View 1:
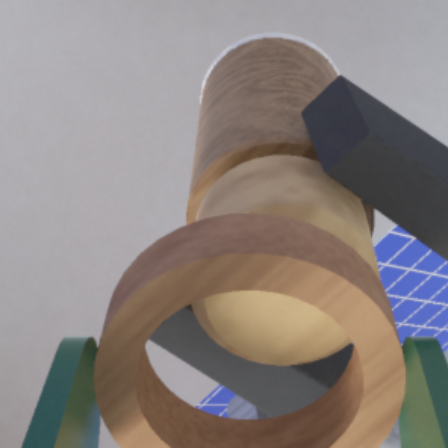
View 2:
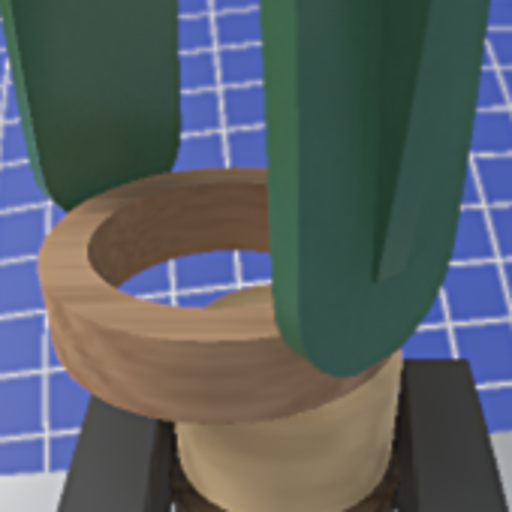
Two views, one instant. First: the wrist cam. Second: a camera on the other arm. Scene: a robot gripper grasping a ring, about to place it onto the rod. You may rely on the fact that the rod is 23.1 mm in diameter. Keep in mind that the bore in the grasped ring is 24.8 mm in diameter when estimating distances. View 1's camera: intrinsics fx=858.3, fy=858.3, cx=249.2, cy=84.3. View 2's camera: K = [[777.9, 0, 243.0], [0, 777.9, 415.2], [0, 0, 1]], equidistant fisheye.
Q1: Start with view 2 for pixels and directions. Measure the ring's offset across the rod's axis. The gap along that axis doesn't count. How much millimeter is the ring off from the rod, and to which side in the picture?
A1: 5.7 mm to the left
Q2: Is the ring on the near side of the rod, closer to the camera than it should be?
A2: No
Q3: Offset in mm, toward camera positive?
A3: -0.6 mm
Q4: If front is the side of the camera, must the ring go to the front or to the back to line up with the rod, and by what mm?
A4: To the front, 0.6 mm.
